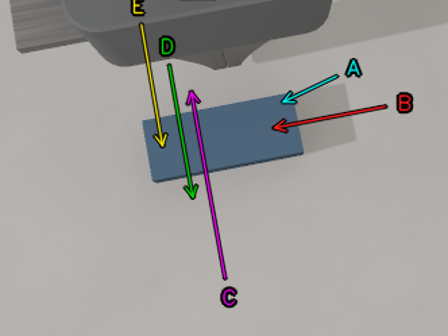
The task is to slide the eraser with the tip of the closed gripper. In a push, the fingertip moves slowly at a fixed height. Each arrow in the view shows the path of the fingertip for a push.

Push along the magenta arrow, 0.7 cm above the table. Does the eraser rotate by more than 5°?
Yes
